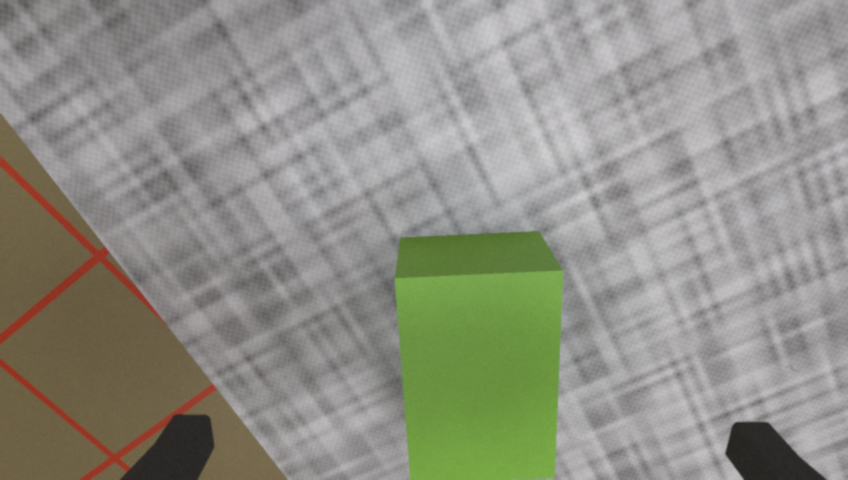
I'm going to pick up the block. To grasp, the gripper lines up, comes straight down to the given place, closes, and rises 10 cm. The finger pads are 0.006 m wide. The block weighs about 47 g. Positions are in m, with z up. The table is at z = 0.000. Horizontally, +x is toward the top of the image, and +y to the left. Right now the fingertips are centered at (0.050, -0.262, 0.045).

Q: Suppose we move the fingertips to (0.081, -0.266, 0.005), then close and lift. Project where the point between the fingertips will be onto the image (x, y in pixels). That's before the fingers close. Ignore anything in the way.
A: (476, 223)

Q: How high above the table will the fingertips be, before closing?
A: 0.005 m

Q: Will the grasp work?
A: No.

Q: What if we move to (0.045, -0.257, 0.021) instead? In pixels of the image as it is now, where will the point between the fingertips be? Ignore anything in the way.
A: (440, 384)

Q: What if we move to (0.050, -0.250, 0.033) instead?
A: (414, 396)

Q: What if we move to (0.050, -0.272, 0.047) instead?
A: (524, 441)
